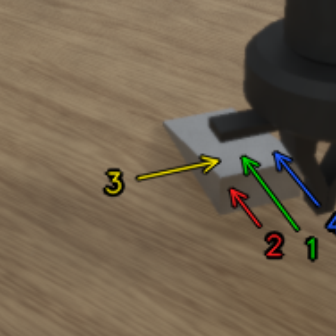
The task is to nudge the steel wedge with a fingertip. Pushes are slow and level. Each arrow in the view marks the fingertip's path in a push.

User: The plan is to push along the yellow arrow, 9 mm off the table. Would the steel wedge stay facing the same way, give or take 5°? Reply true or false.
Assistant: true
